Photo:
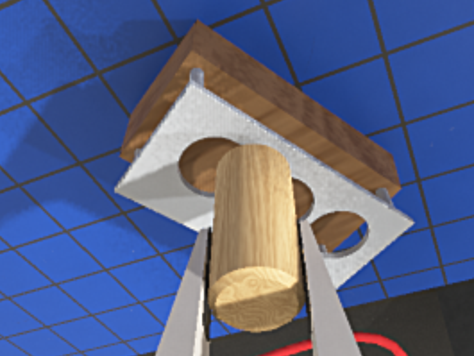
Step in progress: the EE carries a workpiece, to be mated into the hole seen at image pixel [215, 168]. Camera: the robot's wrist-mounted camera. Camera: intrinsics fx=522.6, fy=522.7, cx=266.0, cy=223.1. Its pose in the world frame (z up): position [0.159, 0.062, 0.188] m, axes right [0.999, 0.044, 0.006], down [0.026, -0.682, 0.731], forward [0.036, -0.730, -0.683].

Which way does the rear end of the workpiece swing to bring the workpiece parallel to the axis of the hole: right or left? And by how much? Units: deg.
3° right
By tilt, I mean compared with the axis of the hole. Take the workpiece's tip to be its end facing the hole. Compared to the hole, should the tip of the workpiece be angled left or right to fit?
Left.
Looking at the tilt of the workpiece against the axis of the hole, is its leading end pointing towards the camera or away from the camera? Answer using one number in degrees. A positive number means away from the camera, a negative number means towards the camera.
0
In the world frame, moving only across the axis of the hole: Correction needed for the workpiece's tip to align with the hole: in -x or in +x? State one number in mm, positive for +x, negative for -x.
-13.3
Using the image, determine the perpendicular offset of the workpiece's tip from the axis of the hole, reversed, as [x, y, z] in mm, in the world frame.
[-13.3, -2.0, 1.1]
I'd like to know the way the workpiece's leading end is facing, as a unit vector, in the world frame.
[-0.02, -0.10, -1.00]
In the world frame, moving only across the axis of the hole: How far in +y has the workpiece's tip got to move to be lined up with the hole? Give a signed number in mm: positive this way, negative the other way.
-2.0
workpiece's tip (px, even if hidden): (253, 171)
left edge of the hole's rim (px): (177, 170)
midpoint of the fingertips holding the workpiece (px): (255, 232)
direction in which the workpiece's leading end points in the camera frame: [-0.03, -0.66, 0.75]
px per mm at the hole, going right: 2.8
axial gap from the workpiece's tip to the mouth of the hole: 5.1 mm
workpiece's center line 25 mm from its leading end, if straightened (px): (258, 218)
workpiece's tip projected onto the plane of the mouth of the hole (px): (252, 163)
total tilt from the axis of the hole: 3°
